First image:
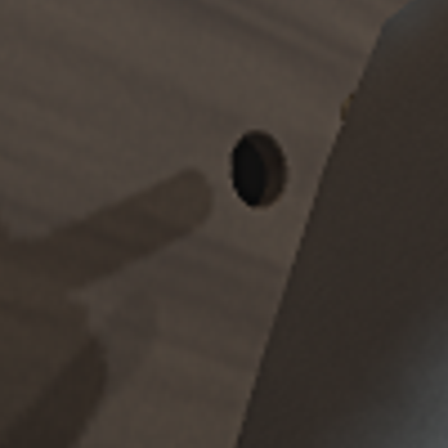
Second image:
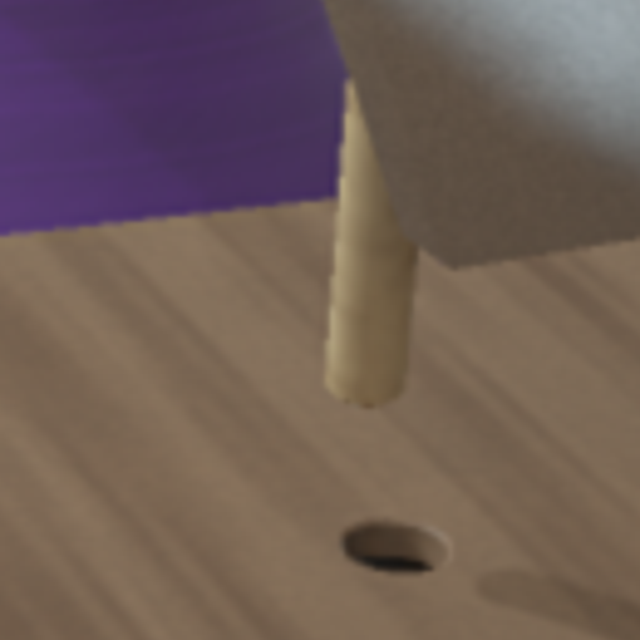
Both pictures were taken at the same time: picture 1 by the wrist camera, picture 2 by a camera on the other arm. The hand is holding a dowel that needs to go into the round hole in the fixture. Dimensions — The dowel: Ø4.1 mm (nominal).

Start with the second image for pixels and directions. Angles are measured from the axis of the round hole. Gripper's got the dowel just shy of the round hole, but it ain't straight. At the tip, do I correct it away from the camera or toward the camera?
Toward

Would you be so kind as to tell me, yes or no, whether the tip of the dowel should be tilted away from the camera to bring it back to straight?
No

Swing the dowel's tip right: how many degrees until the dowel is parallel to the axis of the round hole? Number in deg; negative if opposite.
0

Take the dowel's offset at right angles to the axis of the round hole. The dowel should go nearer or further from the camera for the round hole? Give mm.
Further, 0.8 mm.
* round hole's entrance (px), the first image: (259, 170)
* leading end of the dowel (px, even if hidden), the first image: (358, 121)
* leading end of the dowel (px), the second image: (365, 389)
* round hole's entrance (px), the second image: (396, 545)
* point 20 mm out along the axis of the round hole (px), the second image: (431, 195)
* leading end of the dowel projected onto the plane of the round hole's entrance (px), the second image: (350, 548)
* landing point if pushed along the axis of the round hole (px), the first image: (268, 140)
